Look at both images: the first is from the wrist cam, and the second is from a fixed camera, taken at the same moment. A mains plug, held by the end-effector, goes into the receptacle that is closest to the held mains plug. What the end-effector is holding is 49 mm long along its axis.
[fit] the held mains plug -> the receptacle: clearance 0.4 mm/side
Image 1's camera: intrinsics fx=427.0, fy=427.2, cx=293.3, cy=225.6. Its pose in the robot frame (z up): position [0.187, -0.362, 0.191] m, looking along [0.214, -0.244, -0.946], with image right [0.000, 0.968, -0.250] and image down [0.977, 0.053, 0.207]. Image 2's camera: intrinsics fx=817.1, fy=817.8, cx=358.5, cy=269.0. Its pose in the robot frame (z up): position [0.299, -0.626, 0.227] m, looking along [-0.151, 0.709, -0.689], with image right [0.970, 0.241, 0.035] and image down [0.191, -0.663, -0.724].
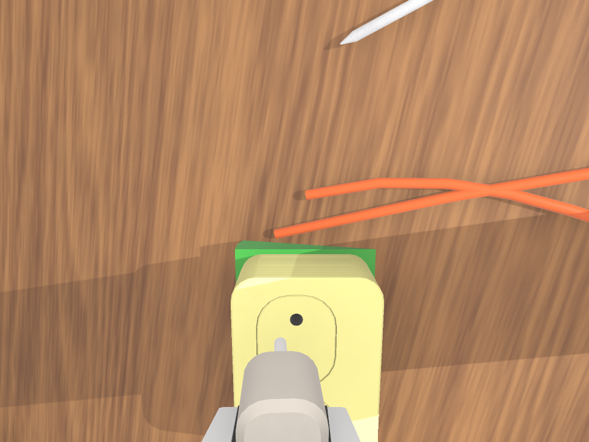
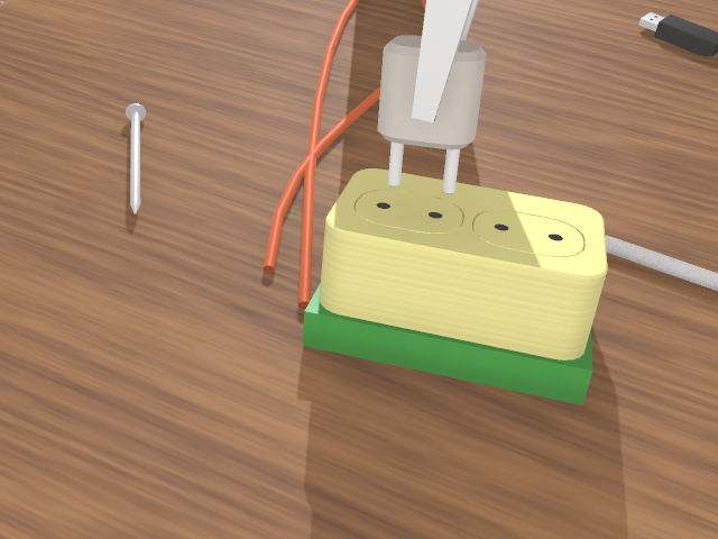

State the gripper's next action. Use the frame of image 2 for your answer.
Swing the mains plug's back end 2° to the right and 3° nearer to the camera, pivoting on its tip. Move the mains plug 3.0 mm to the left and 6.3 mm further from the camera. Then guide it straight in.
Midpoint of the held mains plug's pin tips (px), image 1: (280, 366)
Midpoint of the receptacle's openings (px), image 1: (296, 342)
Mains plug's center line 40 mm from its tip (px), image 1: (282, 437)
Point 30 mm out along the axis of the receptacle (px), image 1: (296, 386)
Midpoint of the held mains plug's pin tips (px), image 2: (421, 188)
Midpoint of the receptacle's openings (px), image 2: (409, 210)
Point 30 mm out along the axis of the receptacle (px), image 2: (420, 131)
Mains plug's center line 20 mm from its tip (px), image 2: (426, 132)
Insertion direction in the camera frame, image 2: [-0.09, 0.87, 0.49]
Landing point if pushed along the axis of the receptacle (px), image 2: (416, 219)
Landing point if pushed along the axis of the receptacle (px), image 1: (281, 350)
